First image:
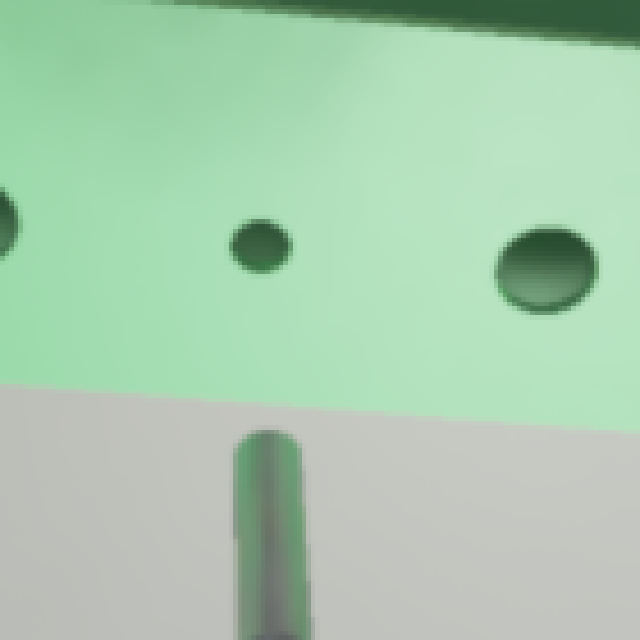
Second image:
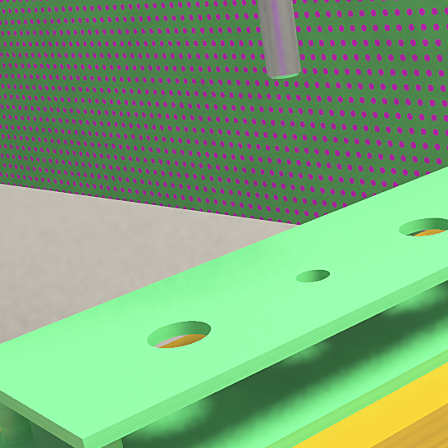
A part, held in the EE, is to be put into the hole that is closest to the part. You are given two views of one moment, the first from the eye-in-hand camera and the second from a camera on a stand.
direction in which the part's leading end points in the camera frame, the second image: [0.11, 0.95, 0.29]
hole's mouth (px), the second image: x=312, y=275
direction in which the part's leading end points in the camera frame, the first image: [-0.10, -0.51, 0.85]
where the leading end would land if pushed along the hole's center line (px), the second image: x=315, y=273
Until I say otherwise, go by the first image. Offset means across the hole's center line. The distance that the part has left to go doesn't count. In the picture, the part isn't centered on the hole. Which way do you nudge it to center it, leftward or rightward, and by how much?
Leftward, 1 mm
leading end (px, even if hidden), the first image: x=267, y=453
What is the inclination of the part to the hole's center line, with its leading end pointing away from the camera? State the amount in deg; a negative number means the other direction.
0
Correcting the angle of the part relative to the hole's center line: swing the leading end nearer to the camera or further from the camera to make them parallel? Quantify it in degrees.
0 degrees
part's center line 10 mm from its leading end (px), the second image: x=277, y=18
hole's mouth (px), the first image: x=260, y=246
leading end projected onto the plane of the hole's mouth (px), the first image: x=273, y=241
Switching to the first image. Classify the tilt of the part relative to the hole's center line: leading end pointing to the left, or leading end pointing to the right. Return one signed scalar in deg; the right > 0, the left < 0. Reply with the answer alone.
-2
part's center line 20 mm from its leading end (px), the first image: x=273, y=602
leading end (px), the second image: x=284, y=76
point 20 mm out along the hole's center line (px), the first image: x=256, y=354
